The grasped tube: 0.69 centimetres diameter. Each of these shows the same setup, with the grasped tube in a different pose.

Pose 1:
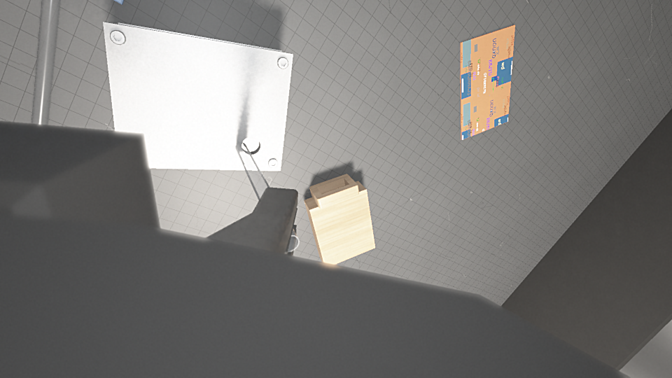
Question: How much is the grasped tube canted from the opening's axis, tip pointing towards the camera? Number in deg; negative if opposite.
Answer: 1

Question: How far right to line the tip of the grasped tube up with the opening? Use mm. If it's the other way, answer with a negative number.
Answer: 6.0

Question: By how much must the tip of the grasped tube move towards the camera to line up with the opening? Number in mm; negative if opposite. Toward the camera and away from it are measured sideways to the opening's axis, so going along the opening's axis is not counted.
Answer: -1.3

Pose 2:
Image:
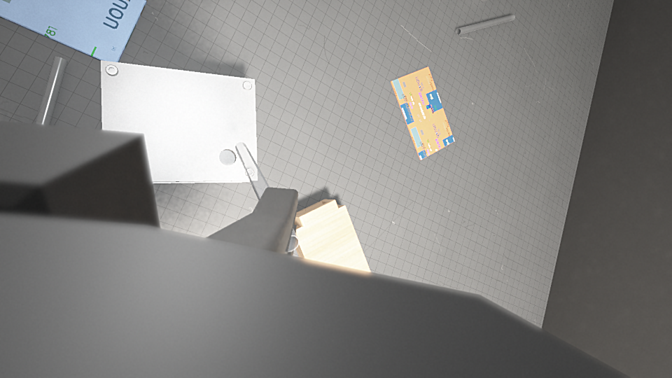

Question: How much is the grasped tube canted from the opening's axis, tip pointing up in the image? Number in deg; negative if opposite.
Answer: 26

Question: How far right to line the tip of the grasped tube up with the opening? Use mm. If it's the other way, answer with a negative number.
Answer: -4.2

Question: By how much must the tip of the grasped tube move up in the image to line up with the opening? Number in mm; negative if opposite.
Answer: -3.2

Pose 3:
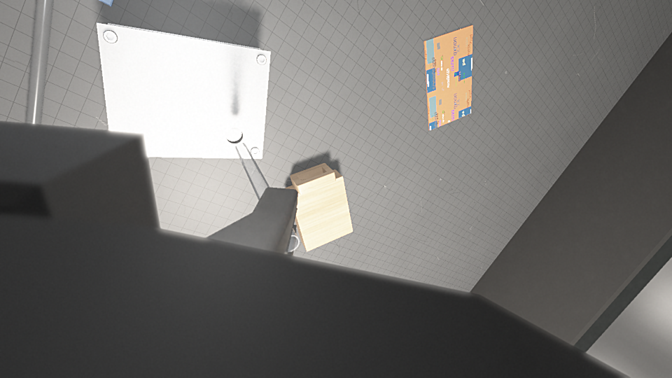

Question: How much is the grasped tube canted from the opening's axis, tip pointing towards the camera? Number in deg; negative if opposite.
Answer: 0

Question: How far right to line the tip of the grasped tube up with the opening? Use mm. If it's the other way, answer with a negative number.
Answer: -0.4

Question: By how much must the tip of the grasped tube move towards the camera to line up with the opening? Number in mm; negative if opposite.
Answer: -0.2

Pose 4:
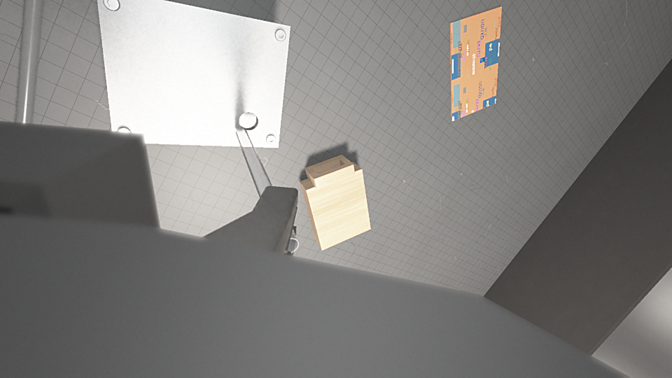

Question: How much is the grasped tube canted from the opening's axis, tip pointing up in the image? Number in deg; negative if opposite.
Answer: 6

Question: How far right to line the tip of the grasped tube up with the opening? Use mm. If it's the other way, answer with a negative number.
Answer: 5.9

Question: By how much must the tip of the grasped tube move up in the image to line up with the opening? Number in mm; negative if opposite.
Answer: 4.9
